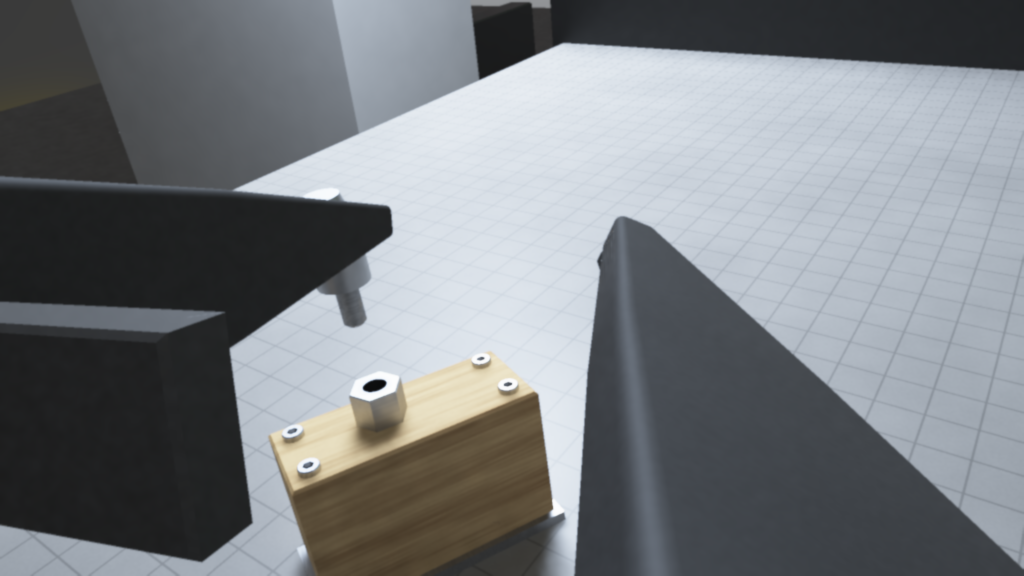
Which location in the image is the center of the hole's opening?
[374, 385]
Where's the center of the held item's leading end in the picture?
[356, 323]
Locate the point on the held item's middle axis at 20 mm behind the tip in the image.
[334, 245]
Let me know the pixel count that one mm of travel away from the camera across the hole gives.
2.1
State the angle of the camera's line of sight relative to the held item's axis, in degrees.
63
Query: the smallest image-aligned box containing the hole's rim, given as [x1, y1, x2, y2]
[362, 378, 387, 393]
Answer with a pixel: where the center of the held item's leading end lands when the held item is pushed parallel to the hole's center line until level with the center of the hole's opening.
[371, 385]
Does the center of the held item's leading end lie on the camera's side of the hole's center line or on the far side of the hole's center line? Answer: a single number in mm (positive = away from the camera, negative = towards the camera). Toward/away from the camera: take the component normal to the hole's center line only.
0.5
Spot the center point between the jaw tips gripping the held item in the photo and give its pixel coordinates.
[334, 220]
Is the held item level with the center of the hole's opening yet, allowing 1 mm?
no
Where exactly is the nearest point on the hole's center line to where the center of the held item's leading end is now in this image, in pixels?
[359, 323]
